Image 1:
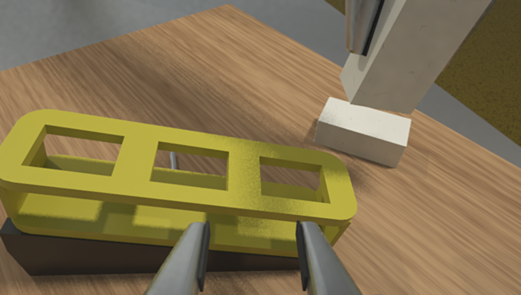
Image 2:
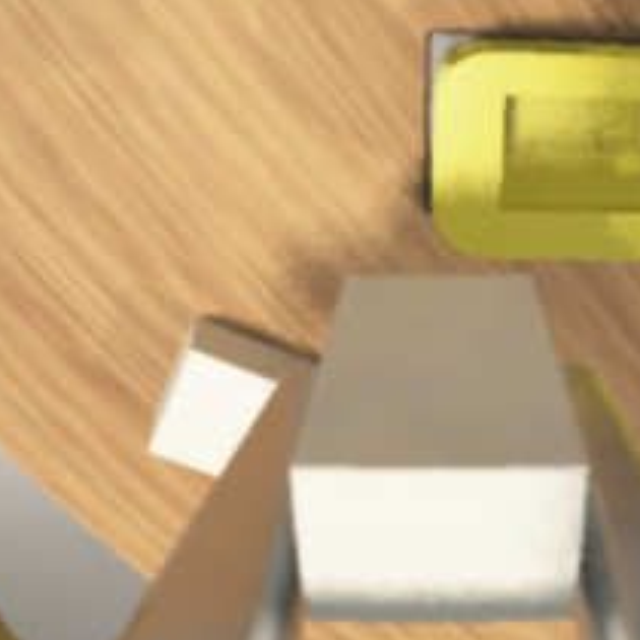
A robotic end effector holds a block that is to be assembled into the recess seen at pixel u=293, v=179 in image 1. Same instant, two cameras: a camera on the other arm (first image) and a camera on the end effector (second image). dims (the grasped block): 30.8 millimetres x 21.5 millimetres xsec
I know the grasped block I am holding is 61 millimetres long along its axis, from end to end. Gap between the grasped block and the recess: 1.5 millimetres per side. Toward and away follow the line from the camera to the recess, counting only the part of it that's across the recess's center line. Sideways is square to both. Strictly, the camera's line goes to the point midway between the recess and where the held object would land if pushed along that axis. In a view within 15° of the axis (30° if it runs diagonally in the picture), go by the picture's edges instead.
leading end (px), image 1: [373, 95]
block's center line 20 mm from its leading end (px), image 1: [395, 59]
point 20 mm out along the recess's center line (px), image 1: [307, 150]
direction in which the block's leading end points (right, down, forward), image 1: [-0.25, 0.69, 0.67]
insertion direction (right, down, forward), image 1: [-0.25, 0.69, 0.67]
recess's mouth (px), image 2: [582, 155]
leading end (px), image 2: [438, 333]
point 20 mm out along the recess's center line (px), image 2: [599, 177]
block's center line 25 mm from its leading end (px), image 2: [438, 401]
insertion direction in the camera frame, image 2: [-0.02, -0.23, 0.97]
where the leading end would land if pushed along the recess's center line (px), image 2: [438, 259]
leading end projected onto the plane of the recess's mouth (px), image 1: [339, 153]

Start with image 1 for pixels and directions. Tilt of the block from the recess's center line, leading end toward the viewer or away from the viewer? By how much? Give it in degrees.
0 degrees

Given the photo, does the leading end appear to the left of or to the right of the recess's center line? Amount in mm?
14.2 mm right

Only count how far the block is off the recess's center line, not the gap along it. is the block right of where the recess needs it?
yes

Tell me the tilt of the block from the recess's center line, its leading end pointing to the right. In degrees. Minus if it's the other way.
0

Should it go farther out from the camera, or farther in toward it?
Farther in toward the camera, 34.8 mm.

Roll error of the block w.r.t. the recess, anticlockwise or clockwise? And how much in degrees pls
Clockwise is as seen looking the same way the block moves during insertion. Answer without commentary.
1 degree anticlockwise

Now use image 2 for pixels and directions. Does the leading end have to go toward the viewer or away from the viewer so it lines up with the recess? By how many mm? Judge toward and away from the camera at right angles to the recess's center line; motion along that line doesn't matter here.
12.9 mm toward

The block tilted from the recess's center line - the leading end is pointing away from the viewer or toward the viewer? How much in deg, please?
0 degrees
